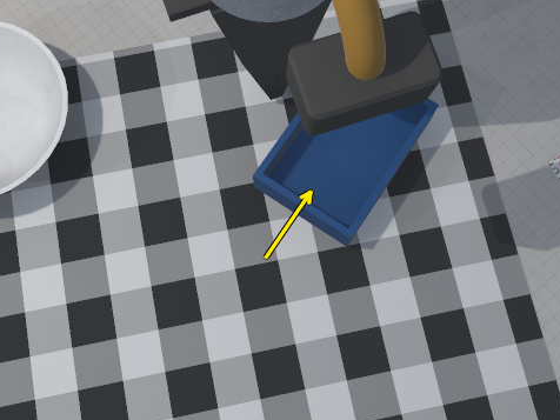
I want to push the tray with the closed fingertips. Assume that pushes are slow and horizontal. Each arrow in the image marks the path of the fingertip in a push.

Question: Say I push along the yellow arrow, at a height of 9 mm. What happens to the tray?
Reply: It slides along with almost no turn.
